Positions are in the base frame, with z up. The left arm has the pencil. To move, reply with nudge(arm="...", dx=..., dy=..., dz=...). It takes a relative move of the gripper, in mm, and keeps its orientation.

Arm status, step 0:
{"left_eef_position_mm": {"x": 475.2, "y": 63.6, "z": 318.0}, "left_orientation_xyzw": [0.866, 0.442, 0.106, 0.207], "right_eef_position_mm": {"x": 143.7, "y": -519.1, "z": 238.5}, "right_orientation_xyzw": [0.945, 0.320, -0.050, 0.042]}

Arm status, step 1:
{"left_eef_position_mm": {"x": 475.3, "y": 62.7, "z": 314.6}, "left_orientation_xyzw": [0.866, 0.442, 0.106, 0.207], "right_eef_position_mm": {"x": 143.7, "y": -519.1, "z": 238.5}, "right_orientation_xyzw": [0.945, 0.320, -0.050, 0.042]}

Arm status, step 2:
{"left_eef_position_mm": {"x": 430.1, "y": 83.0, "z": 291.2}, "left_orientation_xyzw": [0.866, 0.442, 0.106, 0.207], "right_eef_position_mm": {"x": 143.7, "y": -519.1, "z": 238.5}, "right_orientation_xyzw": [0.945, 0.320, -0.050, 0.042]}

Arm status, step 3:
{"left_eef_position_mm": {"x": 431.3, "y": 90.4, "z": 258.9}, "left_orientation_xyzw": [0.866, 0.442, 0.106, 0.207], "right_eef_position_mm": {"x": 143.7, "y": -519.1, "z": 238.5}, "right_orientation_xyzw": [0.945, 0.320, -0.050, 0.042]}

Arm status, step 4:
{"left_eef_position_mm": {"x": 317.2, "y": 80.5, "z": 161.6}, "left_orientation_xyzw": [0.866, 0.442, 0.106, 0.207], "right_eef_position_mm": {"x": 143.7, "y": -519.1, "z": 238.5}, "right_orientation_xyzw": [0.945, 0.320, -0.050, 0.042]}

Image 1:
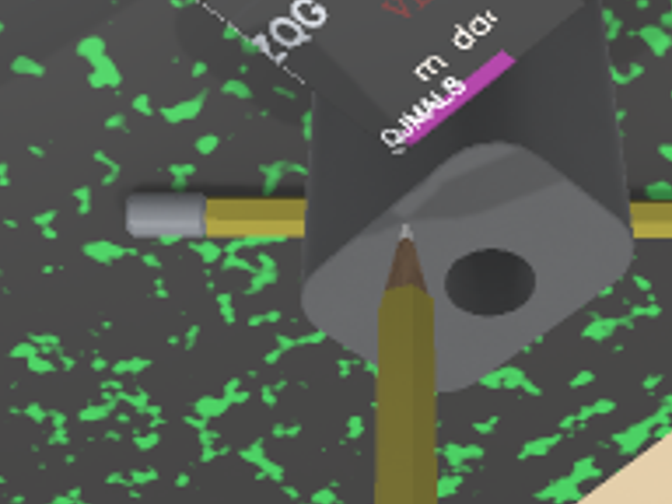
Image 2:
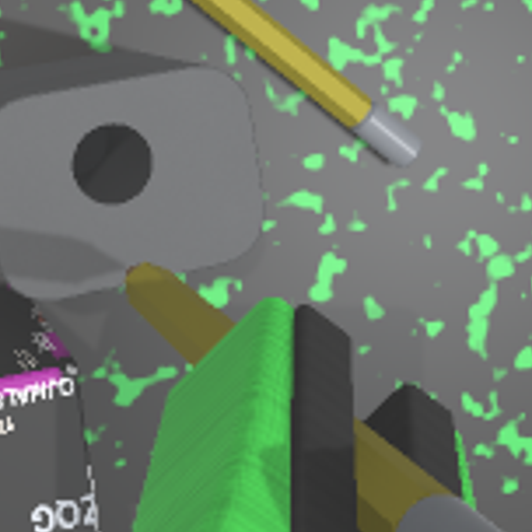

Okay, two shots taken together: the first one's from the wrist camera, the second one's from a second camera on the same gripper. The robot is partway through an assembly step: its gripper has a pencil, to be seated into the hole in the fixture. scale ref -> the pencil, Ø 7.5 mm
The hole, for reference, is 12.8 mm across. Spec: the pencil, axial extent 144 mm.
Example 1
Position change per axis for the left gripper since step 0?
{"x": -158.0, "y": 16.9, "z": -156.4}

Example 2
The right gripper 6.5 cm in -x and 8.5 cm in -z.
nudge(arm="right", dx=-65.0, dy=0.0, dz=-85.0)
